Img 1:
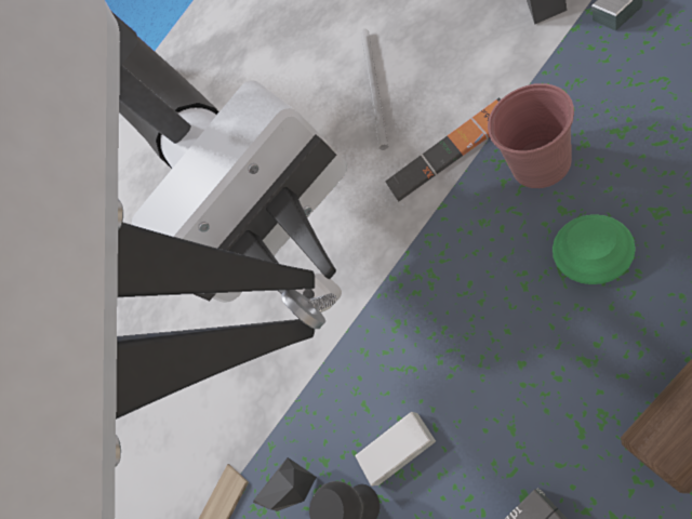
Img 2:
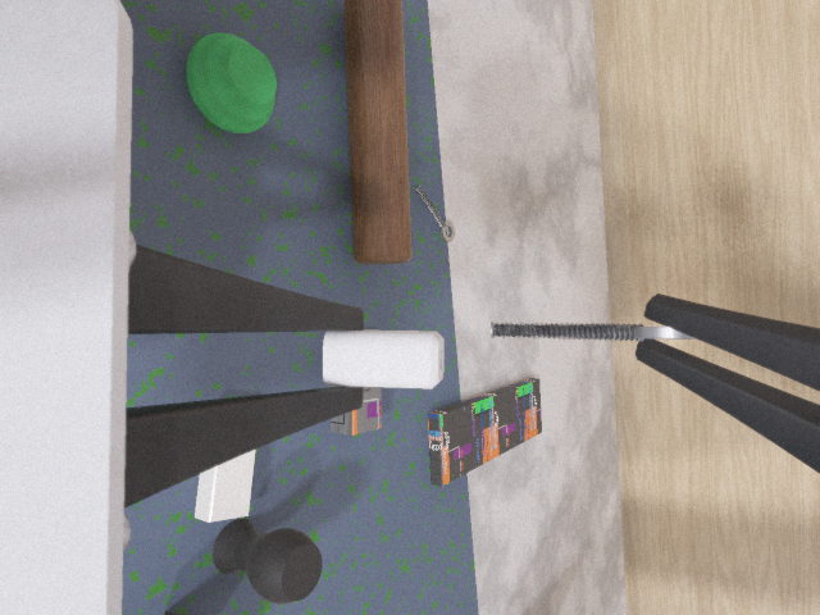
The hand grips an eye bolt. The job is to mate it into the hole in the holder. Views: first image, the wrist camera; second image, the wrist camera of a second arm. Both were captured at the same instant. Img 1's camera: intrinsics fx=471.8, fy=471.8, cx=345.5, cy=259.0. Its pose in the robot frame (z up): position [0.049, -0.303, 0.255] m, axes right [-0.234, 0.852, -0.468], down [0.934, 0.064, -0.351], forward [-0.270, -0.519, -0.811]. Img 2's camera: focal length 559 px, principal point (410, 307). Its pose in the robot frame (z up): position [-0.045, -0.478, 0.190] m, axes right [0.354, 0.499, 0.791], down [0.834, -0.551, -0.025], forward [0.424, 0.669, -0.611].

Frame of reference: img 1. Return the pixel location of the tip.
(331, 299)
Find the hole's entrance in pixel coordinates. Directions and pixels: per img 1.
(308, 294)
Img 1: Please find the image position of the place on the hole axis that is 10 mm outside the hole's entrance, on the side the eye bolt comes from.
(301, 296)
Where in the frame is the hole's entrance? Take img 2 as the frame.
(441, 359)
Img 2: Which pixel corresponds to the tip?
(490, 330)
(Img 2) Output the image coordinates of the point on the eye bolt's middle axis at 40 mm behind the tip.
(677, 332)
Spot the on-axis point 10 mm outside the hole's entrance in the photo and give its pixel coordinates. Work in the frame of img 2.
(487, 360)
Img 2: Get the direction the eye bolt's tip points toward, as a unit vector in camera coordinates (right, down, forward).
[-0.99, -0.01, 0.17]
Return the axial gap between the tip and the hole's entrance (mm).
10 mm
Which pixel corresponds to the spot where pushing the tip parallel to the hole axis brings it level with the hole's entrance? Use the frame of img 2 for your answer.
(445, 329)
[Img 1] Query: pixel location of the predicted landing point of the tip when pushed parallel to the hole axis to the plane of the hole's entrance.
(337, 297)
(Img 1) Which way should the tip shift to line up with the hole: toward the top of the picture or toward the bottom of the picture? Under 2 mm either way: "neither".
neither
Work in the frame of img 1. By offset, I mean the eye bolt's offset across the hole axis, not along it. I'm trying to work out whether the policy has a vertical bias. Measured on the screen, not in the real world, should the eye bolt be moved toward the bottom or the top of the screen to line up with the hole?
Top
